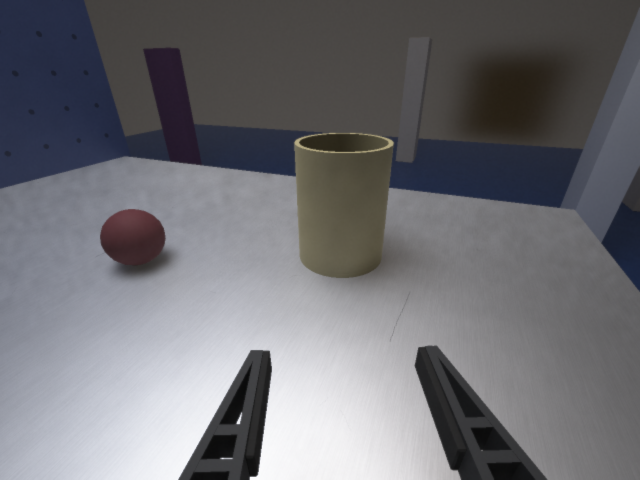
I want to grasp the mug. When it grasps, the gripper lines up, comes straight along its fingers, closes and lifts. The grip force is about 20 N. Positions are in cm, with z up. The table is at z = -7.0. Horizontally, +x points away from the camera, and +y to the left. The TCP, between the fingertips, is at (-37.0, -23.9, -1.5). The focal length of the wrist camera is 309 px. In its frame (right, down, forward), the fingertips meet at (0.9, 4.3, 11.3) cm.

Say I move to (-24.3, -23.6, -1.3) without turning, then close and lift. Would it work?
No.

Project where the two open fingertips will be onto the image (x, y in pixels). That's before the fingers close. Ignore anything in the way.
(290, 212) and (364, 211)
